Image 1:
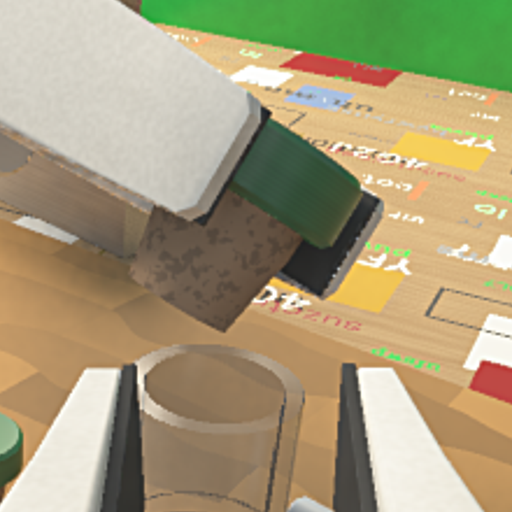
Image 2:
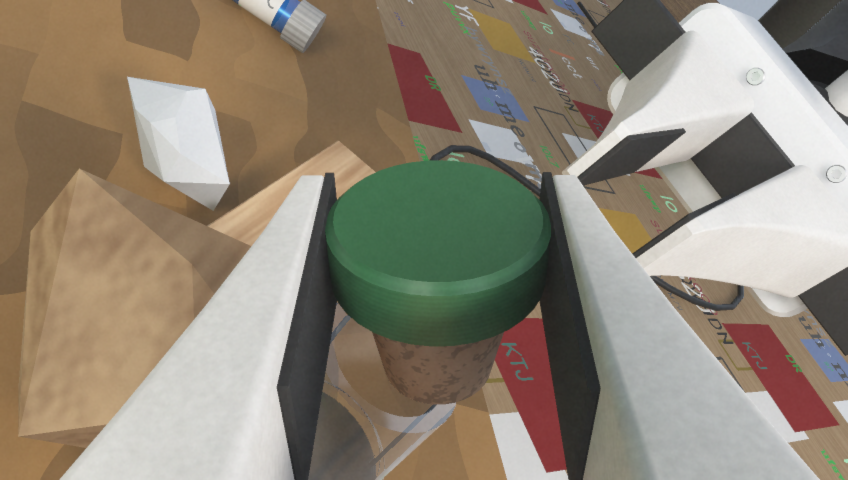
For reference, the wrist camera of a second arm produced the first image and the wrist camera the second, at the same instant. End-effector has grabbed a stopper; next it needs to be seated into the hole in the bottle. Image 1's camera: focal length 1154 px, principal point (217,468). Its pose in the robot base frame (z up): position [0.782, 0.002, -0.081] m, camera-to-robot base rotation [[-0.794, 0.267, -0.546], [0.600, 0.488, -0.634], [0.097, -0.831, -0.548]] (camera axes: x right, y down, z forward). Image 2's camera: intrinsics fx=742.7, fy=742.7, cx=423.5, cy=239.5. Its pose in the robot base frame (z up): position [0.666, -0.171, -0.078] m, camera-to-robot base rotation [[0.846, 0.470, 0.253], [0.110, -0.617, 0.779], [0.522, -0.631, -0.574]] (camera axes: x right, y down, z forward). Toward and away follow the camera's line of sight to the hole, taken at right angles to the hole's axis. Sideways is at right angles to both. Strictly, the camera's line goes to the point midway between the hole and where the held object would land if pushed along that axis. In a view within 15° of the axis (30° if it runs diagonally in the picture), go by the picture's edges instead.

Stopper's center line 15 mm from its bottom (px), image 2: (437,276)
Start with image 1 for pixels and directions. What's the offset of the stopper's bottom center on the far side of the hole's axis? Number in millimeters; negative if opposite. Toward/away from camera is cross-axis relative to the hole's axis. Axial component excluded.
+3
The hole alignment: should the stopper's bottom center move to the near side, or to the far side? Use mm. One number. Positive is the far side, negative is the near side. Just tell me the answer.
-3
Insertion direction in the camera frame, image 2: [-0.52, 0.63, 0.57]
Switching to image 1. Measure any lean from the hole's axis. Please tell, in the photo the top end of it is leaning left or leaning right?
right
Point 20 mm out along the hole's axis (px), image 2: (467,277)
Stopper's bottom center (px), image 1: (177,303)
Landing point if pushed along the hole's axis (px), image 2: (401,400)
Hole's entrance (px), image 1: (215,386)
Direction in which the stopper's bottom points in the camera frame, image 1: [-0.52, 0.84, 0.18]
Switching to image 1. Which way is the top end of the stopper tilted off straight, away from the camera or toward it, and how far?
Away from the camera, 21 degrees
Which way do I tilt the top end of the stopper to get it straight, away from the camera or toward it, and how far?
Toward the camera, 21 degrees
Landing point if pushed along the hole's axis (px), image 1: (171,370)
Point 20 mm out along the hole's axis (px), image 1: (231,241)
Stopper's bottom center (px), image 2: (437,363)
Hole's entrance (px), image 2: (391,359)
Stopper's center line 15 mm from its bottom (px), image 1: (238,199)
